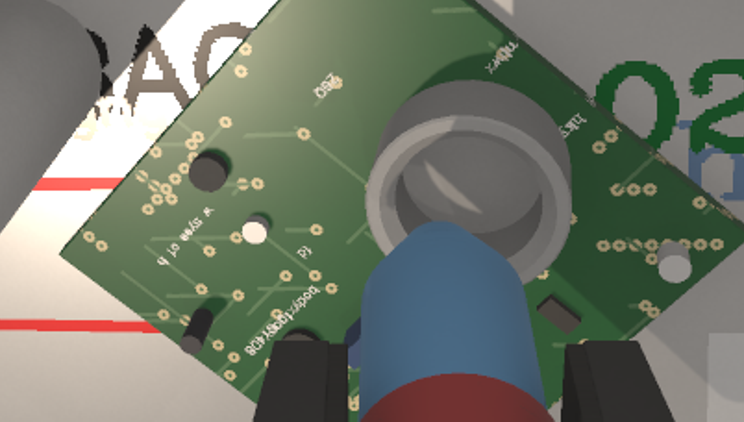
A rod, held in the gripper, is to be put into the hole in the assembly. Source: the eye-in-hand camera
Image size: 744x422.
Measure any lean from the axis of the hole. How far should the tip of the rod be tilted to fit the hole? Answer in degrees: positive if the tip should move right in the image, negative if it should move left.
+8°

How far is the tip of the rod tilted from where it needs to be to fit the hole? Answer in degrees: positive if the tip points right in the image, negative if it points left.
-8°

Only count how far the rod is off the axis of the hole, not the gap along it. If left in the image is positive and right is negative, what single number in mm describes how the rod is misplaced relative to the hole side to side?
+3.0 mm

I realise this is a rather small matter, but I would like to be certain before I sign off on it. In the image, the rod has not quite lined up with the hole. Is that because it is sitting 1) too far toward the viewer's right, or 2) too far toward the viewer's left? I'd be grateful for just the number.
2

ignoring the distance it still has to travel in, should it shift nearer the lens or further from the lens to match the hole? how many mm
nearer the lens, 0.8 mm

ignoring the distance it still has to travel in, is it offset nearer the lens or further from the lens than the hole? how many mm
further from the lens, 0.8 mm
